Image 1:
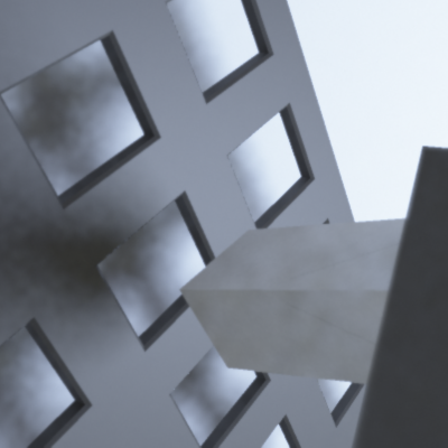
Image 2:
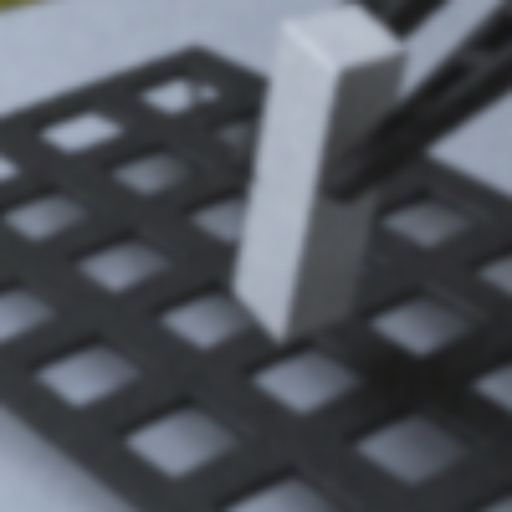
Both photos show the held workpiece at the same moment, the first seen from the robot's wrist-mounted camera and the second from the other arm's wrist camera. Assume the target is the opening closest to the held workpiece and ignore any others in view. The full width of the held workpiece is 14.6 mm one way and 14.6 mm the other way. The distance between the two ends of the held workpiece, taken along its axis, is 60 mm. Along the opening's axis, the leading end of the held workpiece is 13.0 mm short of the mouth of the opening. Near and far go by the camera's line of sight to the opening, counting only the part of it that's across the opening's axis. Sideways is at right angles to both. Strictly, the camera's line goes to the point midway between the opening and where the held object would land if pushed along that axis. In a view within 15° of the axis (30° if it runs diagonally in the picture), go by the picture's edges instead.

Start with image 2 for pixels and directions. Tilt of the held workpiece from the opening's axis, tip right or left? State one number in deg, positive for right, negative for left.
-10

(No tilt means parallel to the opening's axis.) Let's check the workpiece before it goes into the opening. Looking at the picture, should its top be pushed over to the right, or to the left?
Left

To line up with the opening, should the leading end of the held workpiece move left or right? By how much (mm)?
right, 2.8 mm

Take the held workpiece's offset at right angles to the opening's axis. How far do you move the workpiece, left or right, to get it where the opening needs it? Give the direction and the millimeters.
2.8 mm right

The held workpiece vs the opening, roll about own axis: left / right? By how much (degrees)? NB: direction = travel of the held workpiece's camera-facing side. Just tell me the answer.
left, 4 degrees

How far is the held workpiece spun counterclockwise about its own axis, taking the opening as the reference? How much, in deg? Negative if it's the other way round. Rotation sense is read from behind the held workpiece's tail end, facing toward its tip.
-4

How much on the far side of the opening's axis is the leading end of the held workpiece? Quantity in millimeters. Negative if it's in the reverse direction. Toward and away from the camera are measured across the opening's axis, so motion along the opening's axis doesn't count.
1.8

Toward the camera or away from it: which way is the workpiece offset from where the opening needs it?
Away

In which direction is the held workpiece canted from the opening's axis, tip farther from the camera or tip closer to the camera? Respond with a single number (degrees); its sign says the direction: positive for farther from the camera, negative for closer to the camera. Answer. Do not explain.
12

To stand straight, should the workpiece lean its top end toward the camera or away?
away
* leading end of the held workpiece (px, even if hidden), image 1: (235, 296)
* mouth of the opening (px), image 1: (165, 269)
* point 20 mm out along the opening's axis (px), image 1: (259, 296)
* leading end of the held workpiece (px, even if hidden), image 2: (290, 305)
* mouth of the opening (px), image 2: (307, 371)
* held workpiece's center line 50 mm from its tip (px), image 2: (336, 84)
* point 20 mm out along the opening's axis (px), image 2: (305, 276)
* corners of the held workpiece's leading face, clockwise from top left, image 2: (238, 294), (299, 271), (342, 317), (281, 341)
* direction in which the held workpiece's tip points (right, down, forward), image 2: [-0.11, 0.60, 0.79]
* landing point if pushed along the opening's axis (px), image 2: (292, 366)
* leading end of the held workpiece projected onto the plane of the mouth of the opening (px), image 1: (177, 280)

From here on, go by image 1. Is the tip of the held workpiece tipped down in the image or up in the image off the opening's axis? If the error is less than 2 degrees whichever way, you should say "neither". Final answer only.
down
